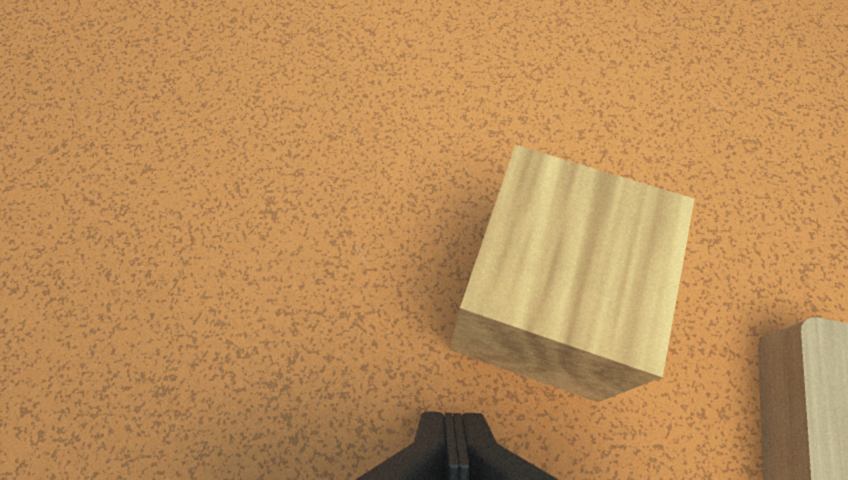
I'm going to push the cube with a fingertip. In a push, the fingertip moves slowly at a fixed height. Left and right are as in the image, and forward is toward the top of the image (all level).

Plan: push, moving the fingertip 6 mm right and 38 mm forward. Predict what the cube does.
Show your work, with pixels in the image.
The push goes from (451, 442) to (466, 319).
In the image, it goes mostly up.
The center of mass is at (559, 282). Projected to the push's height, it's at (546, 298).
The push's line passes left of the center of mass.
Pushing up, left of the center of mass, turns it clockwise.
Answer: It slides, and turns clockwise by about 25° (seen from above).
